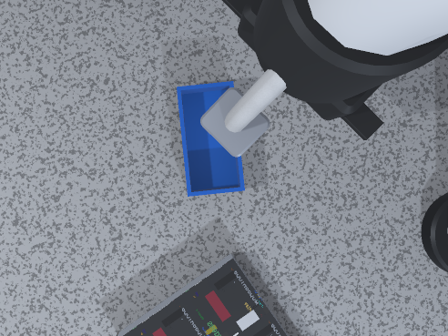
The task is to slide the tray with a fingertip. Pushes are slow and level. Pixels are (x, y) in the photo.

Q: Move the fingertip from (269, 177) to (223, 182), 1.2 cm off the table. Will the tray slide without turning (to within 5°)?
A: No
